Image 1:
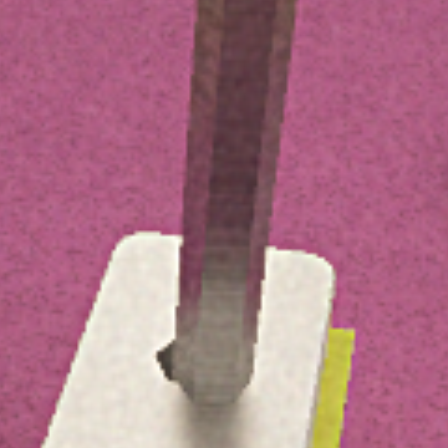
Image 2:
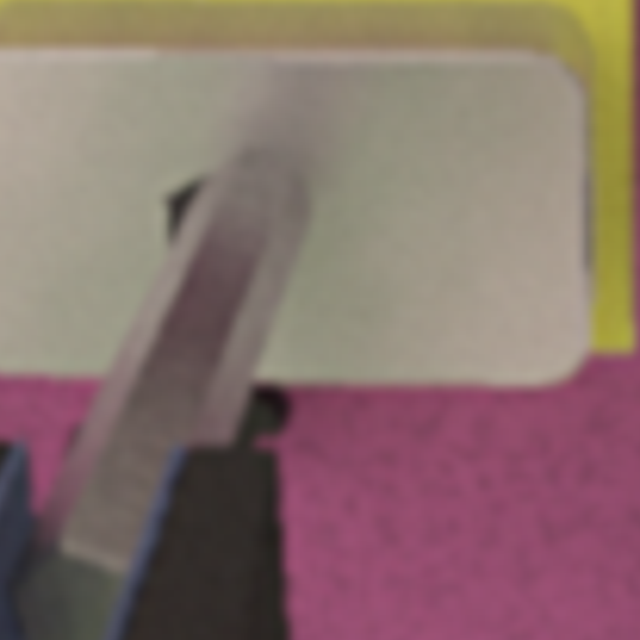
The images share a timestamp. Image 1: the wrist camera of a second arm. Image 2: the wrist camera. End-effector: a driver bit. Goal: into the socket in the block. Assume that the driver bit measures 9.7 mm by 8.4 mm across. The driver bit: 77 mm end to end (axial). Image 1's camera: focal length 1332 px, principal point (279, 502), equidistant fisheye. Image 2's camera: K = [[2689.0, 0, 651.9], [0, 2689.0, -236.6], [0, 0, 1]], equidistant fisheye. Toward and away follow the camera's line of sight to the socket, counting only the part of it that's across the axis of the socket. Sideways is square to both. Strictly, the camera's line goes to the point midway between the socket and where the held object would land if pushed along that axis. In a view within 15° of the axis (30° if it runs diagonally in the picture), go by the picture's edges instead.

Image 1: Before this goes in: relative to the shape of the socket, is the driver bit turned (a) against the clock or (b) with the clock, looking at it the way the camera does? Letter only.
a
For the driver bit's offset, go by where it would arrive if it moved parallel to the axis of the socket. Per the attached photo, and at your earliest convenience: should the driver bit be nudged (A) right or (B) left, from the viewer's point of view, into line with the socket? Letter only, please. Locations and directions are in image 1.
B
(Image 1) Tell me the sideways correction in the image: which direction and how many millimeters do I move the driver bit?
Left, 2 mm
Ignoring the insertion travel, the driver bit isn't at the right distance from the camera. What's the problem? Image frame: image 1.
It's too close to the camera.
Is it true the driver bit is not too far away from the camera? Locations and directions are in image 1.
Yes
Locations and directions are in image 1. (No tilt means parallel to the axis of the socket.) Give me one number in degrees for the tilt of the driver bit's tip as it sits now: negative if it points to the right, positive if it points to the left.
+2°
